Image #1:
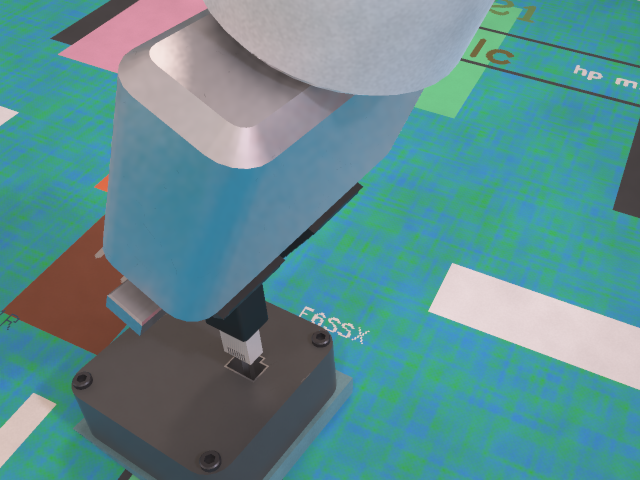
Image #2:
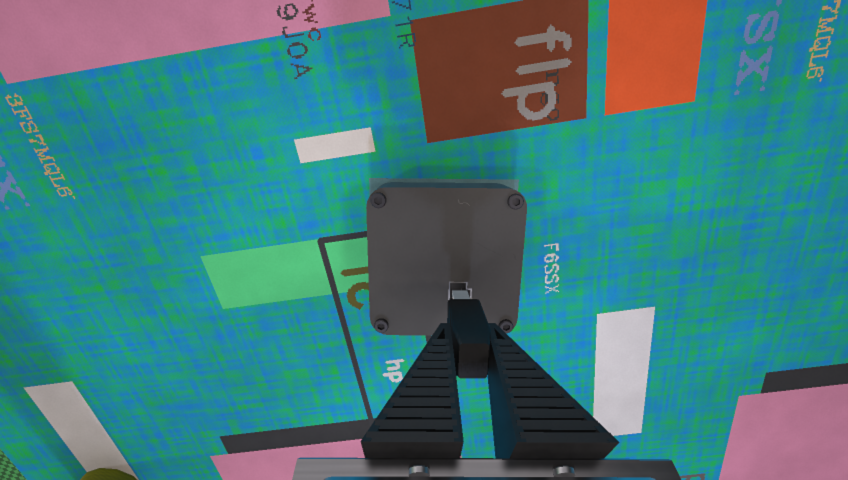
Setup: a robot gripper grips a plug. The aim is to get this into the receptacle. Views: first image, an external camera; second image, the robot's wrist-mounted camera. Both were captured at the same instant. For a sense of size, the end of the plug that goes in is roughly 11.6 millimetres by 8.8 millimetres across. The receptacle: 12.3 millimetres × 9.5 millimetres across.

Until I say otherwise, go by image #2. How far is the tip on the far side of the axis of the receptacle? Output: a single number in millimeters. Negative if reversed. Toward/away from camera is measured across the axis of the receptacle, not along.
0.1
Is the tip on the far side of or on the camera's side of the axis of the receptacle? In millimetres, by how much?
0.1 mm to the far side
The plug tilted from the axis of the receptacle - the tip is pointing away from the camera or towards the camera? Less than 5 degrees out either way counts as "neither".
neither
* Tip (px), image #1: [243, 352]
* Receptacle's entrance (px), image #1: [246, 366]
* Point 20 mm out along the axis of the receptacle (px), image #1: [238, 326]
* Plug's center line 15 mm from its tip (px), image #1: [237, 321]
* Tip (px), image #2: [459, 302]
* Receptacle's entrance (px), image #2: [457, 295]
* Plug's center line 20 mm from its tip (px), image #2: [464, 324]
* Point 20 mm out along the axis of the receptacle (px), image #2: [462, 315]
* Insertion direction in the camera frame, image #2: [-0.01, -0.25, 0.97]
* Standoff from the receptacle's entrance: 7.4 mm
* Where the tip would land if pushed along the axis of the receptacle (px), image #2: [457, 295]
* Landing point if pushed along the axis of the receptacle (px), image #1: [246, 366]
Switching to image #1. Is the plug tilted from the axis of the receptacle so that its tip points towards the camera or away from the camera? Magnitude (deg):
0 degrees
